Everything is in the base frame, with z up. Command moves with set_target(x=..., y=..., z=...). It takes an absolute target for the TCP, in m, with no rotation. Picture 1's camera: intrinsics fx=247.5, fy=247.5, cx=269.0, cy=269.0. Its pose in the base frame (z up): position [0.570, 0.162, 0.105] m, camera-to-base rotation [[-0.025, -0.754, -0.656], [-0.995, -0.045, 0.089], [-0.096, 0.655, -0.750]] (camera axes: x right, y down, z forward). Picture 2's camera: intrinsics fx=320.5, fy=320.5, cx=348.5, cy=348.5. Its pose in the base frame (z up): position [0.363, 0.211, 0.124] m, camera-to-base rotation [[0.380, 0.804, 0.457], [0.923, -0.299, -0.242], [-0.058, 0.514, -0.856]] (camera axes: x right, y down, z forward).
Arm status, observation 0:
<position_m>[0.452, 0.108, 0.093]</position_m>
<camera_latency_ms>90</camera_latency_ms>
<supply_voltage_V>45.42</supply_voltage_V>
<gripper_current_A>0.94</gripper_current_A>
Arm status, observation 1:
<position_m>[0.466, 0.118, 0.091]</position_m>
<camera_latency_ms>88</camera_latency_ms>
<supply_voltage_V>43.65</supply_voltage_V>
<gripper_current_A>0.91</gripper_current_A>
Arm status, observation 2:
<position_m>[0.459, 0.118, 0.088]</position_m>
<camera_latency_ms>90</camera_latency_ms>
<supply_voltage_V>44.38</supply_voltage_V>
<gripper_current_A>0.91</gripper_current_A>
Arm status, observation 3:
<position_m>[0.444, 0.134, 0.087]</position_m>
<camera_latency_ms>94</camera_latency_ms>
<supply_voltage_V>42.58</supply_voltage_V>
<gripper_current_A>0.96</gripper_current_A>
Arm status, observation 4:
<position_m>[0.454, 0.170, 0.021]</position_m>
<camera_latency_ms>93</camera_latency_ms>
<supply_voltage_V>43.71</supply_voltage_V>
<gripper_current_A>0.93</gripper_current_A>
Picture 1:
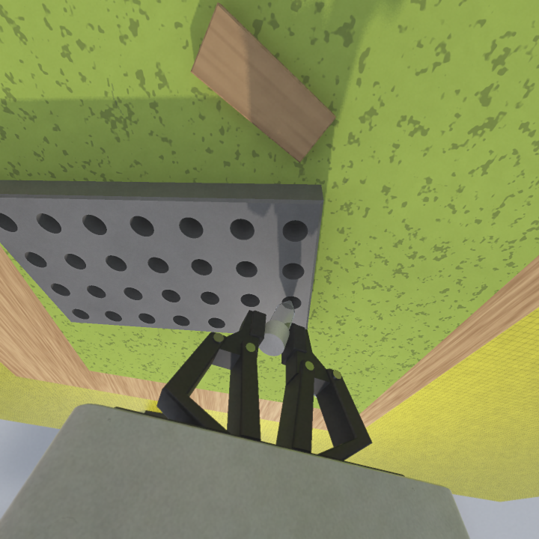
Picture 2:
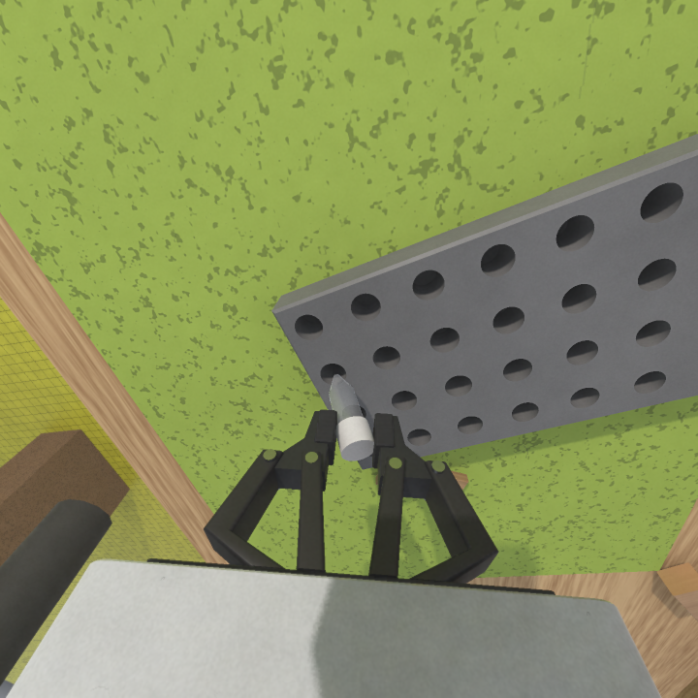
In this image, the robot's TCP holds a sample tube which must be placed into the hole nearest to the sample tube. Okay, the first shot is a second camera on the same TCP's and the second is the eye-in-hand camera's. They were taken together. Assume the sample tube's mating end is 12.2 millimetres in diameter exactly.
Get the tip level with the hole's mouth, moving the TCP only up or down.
set_target(x=0.454, y=0.170, z=0.020)

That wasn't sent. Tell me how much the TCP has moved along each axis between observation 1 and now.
[-0.012, 0.052, -0.070]
